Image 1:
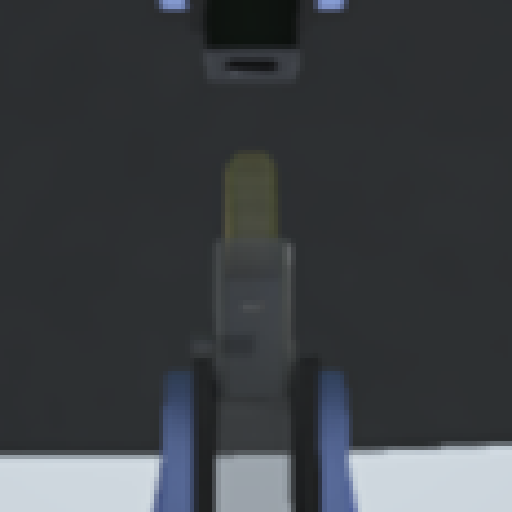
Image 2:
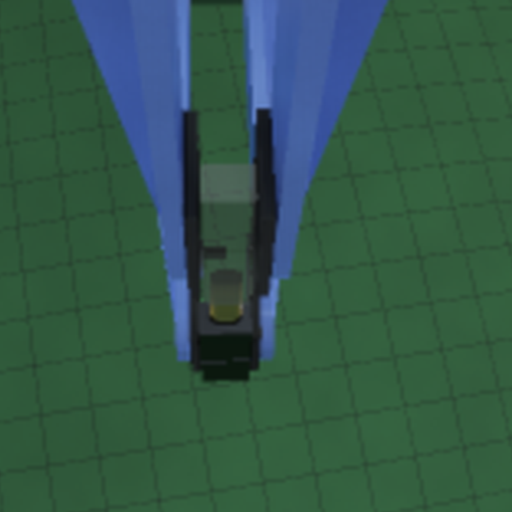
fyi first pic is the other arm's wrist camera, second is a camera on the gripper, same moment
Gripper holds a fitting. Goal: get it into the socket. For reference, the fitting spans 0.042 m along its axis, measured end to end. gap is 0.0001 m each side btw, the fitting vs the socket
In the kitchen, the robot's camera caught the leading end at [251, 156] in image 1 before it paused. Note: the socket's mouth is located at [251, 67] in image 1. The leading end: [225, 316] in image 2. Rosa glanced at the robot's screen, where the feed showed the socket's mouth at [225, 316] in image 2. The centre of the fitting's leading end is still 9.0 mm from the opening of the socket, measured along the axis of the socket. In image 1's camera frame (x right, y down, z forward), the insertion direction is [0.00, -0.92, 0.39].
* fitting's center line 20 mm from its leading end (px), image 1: [253, 324]
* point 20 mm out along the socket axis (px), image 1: [253, 231]
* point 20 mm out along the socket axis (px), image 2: [225, 263]
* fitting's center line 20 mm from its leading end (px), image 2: [226, 260]
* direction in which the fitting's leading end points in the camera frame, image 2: [0.01, 0.38, 0.93]
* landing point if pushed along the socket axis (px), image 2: [225, 338]
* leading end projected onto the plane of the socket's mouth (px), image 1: [250, 86]
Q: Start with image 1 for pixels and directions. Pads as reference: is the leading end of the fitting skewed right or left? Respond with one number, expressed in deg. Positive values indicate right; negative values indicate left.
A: 0
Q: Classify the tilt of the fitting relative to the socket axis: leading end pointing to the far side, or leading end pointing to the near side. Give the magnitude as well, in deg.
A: 0°
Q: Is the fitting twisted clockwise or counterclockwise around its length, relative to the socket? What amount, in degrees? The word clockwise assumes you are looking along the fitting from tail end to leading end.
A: Hard to tell from this view: somewhere between 5° clockwise and 24° counterclockwise. I'd look again from closer, or from another side.
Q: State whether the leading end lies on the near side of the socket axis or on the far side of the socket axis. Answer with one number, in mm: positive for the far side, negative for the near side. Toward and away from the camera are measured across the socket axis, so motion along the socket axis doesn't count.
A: 4.8
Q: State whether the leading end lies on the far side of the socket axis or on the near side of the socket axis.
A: far side
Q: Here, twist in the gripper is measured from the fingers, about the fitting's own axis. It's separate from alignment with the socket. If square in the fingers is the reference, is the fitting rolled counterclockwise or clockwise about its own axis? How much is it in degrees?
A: Can't tell exactly from this view: somewhere between 20° clockwise and 9° counterclockwise. I'd look again from closer, or from another side.
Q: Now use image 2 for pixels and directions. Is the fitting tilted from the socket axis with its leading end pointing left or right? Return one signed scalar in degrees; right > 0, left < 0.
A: 0
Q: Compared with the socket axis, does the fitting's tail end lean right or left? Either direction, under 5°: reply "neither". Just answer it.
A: neither
